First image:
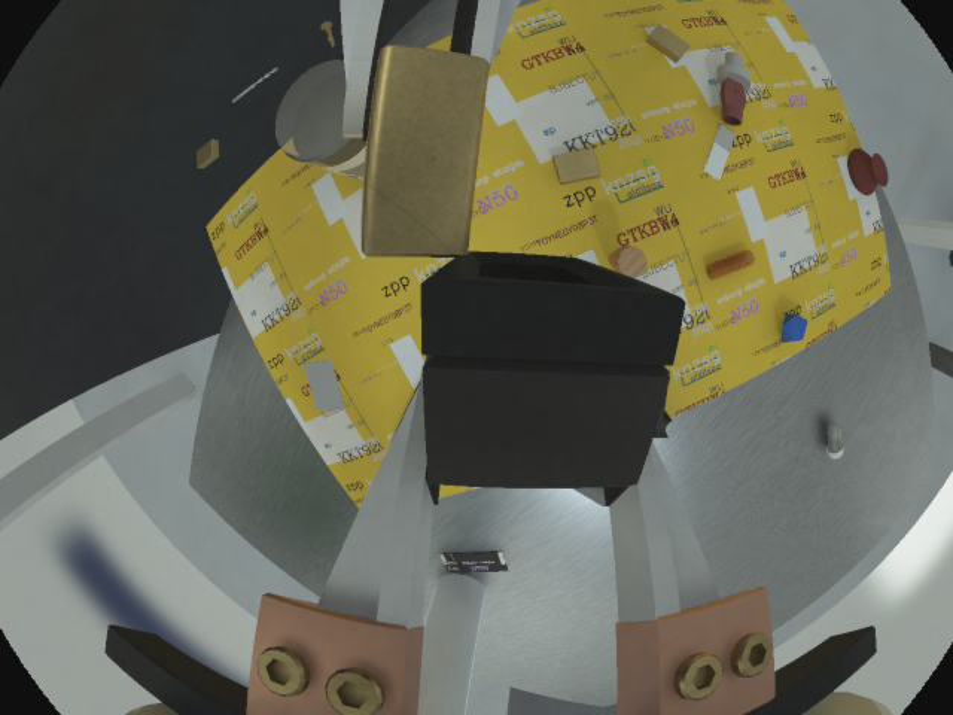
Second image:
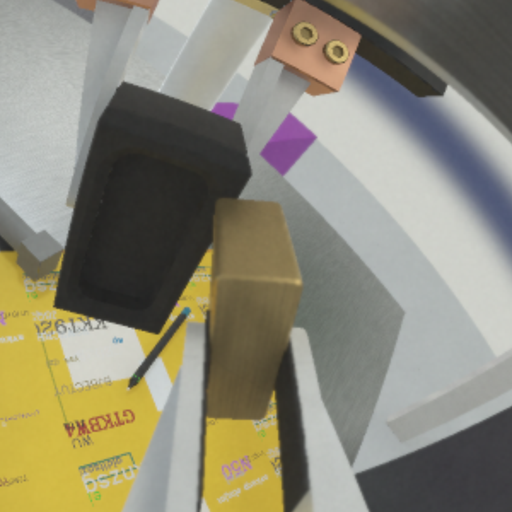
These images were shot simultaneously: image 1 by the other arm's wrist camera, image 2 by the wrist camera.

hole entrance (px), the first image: (533, 262)
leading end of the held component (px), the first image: (399, 237)
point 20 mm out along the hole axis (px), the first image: (539, 134)
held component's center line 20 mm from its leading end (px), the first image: (412, 96)
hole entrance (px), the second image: (133, 250)
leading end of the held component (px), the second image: (240, 274)
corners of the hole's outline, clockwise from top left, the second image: (116, 152), (217, 186), (147, 321), (73, 301)
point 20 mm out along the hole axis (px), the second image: (118, 337)
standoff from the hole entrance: 3.4 mm
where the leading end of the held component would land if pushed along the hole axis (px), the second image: (239, 262)
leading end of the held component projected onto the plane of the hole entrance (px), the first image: (400, 261)

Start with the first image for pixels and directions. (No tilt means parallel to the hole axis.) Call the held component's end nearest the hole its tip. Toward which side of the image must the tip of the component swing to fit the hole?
Right

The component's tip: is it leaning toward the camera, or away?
away

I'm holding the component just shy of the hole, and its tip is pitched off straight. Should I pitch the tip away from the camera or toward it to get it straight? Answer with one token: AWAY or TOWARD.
TOWARD

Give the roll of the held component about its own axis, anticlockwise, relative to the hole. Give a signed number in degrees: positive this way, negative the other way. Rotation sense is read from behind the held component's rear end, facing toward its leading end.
+21

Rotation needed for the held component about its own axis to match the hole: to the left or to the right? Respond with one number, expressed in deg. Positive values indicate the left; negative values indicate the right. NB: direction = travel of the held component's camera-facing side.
+21

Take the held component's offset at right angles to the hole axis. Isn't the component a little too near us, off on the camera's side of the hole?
Yes

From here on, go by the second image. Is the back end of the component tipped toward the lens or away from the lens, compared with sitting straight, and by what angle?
Toward the lens, 6°

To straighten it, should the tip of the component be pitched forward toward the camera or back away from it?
The tip should be pitched forward toward the camera.
